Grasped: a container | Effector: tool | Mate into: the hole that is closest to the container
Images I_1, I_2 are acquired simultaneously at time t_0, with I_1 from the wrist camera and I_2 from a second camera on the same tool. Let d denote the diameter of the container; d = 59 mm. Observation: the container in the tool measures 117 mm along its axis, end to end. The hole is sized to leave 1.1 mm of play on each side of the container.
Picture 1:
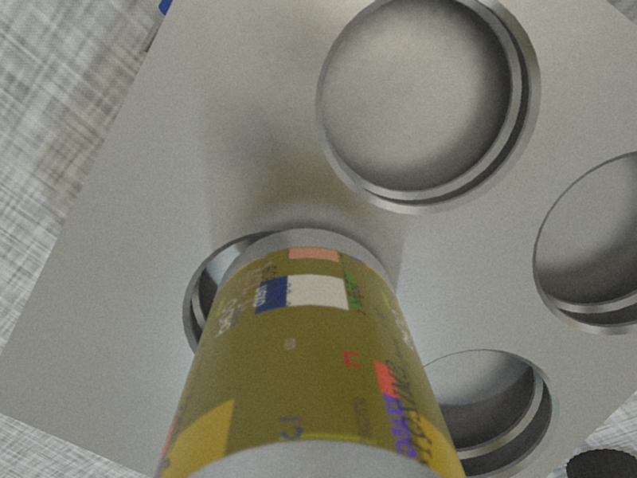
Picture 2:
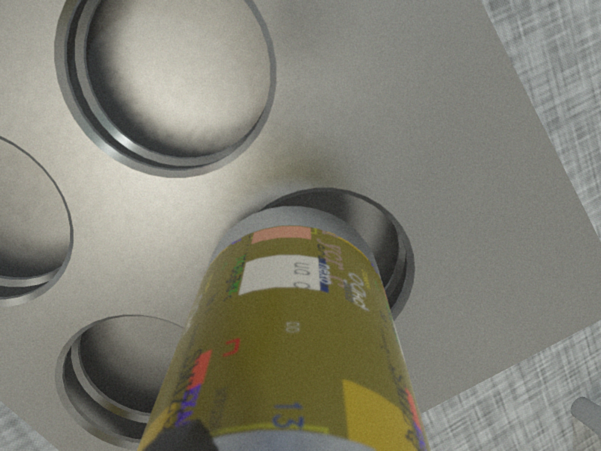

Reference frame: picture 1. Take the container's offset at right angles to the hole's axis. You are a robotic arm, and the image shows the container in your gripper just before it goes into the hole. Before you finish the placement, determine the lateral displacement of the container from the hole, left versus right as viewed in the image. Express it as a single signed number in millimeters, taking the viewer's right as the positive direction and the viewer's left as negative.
+8.5 mm
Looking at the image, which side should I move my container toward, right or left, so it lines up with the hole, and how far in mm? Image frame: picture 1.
Left, 8.5 mm
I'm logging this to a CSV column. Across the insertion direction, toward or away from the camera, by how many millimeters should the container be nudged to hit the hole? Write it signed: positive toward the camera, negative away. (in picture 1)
-5.7
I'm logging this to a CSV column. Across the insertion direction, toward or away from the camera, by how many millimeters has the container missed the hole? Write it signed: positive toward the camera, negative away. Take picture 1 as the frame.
5.7
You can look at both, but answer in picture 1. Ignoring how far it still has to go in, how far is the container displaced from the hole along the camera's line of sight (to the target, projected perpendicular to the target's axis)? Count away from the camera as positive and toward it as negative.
-5.7 mm
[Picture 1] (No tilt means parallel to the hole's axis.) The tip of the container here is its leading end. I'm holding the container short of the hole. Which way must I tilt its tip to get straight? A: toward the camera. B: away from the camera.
A
